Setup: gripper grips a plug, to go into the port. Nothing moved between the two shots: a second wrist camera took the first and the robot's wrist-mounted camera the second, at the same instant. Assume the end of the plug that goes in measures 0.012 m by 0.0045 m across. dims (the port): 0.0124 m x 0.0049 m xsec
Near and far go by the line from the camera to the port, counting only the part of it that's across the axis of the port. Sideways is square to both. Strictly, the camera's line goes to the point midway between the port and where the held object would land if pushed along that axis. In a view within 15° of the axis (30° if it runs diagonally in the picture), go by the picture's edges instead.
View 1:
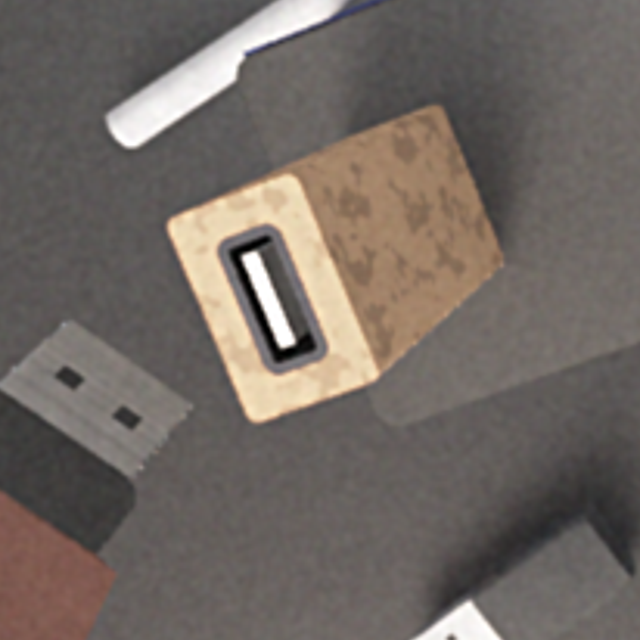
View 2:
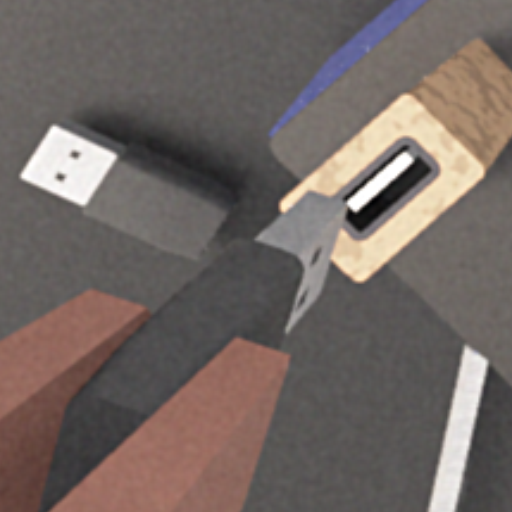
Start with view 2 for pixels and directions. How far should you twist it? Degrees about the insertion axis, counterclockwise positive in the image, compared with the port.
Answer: -27
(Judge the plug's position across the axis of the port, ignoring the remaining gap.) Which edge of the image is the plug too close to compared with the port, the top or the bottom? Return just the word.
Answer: top
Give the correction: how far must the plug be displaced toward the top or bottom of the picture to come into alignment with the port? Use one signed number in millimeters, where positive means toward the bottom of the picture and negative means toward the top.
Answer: +1.7 mm
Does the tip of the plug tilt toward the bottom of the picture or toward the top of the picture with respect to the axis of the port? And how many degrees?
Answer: 8 degrees up
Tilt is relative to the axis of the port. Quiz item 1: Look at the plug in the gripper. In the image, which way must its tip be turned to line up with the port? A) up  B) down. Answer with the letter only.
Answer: B
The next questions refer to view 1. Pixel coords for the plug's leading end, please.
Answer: [117, 379]
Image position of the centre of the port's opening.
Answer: [272, 299]
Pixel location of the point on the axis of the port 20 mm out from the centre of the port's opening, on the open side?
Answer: [154, 375]
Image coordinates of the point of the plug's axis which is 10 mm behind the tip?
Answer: [52, 448]
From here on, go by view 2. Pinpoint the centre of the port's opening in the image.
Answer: [383, 188]
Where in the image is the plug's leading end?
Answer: [314, 241]
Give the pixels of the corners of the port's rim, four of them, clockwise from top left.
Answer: [332, 207], [406, 142], [433, 170], [360, 234]
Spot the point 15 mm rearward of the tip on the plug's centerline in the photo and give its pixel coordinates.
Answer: [236, 324]
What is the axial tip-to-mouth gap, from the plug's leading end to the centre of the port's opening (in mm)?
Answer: 22.5
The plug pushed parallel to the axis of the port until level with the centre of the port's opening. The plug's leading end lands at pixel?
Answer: [382, 175]
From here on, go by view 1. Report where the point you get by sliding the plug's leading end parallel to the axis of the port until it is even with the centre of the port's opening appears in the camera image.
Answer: [256, 293]
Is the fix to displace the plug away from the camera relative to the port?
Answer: No
